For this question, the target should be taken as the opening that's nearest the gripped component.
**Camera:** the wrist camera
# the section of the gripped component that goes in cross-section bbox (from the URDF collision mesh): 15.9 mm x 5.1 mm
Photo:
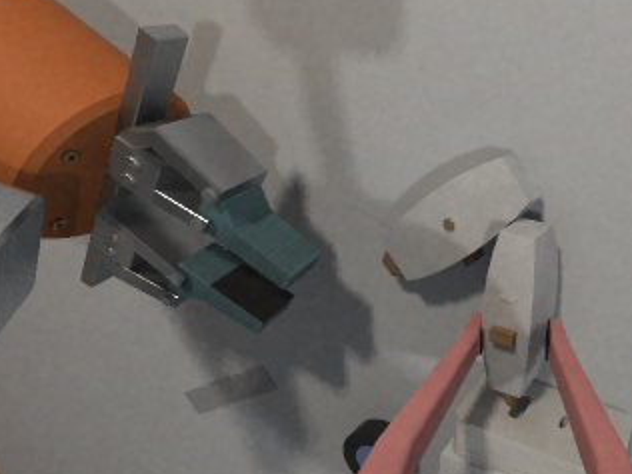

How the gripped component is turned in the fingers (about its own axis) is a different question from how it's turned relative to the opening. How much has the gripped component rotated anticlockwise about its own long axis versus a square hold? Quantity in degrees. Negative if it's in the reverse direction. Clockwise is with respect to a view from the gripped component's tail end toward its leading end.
-22

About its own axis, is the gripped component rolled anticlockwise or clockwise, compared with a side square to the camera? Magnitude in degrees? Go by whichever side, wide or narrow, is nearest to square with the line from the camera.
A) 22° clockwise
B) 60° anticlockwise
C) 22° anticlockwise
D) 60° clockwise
A

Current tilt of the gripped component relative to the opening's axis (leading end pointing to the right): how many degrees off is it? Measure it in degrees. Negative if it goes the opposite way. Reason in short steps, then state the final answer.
Leading end at (512, 400)
50 mm back along its center line: (521, 301)
If it were straight, that would be at (528, 302)
The difference has a component of 7.3 px to the left
At about 2.51 px/mm, that's 7.3 / 2.51 = 2.9 mm
Its tail end leans asin(2.9 / 50) = 3° that way, so its leading end points to the right
Answer: 3
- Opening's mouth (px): (520, 405)
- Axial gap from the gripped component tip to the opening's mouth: 0.2 mm
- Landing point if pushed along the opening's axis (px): (512, 400)
